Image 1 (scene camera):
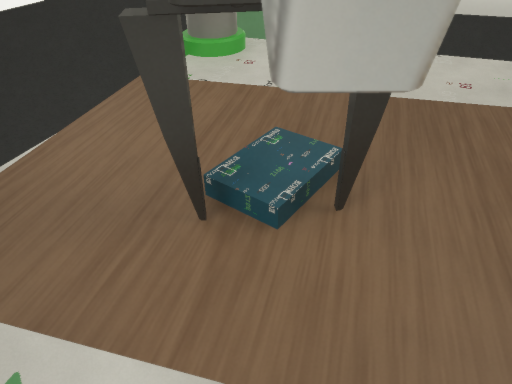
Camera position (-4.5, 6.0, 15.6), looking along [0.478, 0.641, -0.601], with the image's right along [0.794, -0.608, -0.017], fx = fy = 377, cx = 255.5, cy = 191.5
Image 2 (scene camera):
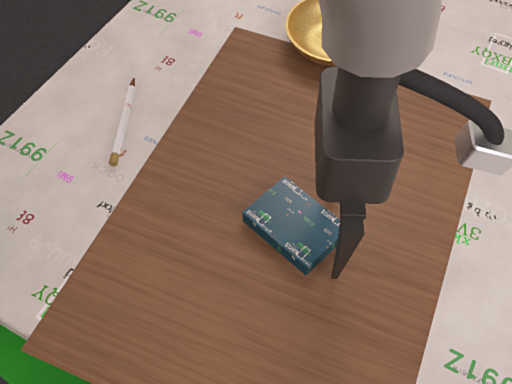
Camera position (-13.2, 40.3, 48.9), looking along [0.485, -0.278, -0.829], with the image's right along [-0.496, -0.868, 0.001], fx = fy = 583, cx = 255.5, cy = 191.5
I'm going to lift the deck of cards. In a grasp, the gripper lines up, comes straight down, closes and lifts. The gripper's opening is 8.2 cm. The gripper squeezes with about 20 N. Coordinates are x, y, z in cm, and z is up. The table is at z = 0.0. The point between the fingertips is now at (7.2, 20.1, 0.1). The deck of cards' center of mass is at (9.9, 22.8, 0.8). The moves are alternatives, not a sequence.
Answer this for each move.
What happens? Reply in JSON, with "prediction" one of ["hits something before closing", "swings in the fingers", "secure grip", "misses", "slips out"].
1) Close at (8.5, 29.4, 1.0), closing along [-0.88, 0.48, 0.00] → {"prediction": "misses"}
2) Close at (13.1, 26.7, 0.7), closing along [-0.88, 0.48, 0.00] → {"prediction": "slips out"}
